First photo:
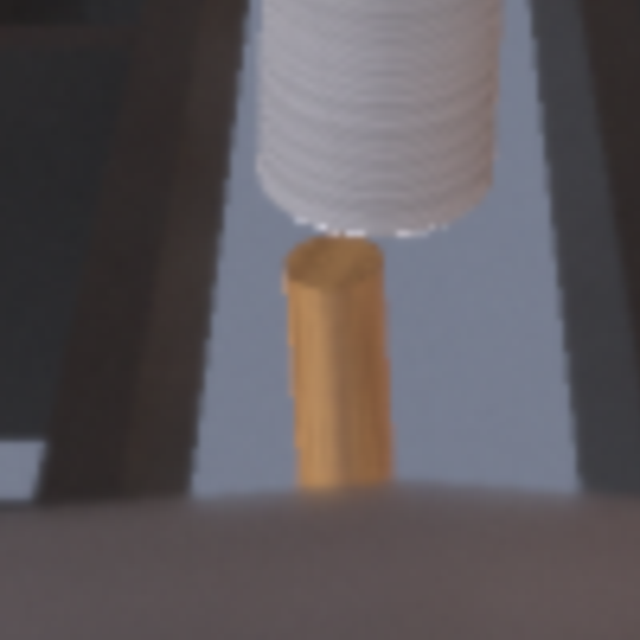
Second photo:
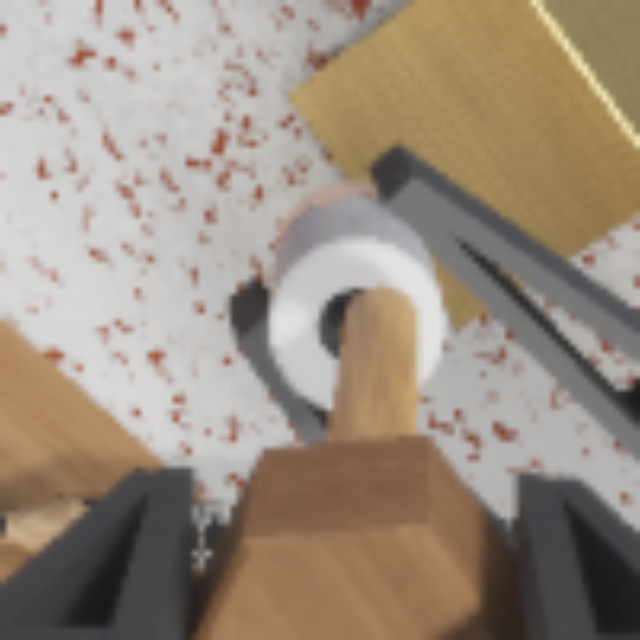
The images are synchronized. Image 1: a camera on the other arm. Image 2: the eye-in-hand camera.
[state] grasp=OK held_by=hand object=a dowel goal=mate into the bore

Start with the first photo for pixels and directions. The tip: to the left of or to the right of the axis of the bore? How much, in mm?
1.8 mm left
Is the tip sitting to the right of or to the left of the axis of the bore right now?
Left
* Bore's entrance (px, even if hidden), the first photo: (375, 174)
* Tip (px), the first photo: (334, 261)
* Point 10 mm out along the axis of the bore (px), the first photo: (368, 350)
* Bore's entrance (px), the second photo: (356, 327)
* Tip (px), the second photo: (382, 323)
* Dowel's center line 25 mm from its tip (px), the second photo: (372, 428)
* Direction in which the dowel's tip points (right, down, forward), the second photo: [0.00, -0.17, 0.99]
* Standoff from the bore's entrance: 4.7 mm
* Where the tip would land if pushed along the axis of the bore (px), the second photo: (380, 311)
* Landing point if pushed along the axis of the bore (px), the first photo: (337, 177)
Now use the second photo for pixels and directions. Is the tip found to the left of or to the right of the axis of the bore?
Right
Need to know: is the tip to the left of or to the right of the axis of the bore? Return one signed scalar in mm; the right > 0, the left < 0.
1.6
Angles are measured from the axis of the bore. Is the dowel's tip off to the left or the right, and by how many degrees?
The right, 2.5°
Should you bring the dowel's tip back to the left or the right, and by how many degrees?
The left, 2.5°
